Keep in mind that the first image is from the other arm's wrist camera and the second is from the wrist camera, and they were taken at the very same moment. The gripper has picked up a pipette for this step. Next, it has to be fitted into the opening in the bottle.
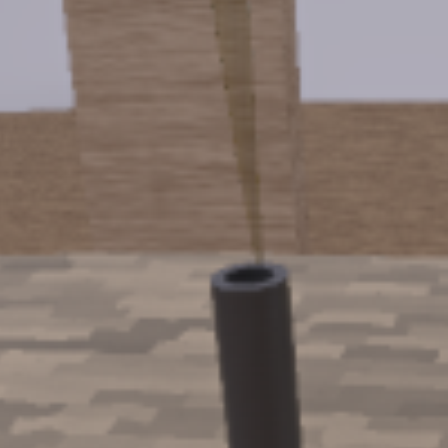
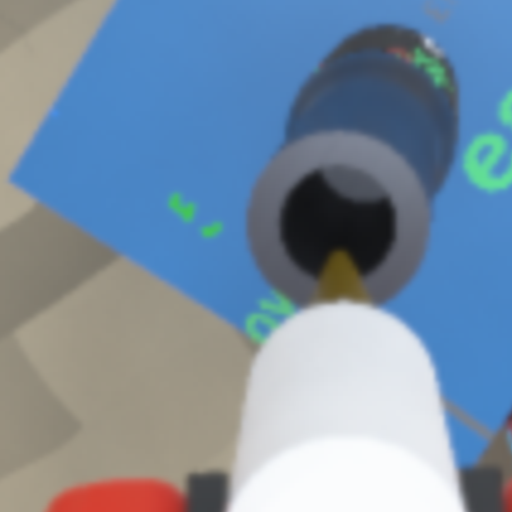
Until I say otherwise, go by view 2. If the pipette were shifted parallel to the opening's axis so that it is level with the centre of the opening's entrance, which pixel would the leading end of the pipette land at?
[340, 258]
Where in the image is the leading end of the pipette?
[339, 261]
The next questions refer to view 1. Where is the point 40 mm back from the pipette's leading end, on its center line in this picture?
[232, 24]
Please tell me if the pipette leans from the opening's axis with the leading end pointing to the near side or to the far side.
near side
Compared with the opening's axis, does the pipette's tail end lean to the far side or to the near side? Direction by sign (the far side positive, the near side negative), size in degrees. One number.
2
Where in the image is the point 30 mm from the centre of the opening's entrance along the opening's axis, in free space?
[234, 99]
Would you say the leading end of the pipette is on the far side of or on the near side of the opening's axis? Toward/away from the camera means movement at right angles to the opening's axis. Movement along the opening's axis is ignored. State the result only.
far side
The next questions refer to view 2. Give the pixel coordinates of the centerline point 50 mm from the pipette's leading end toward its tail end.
[342, 378]
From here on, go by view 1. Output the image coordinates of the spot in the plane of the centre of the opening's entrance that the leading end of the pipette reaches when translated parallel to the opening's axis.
[260, 271]
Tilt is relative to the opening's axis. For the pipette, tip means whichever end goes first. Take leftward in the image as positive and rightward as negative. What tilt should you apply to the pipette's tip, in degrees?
2°
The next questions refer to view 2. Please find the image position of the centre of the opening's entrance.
[337, 224]
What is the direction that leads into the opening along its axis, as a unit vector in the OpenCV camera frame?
[0.05, -0.25, 0.97]
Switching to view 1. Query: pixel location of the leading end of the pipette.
[259, 262]
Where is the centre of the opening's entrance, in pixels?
[249, 275]
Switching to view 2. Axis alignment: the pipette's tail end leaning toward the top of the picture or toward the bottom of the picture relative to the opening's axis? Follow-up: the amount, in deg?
0°
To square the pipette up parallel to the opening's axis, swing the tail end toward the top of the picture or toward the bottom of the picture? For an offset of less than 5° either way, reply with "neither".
neither
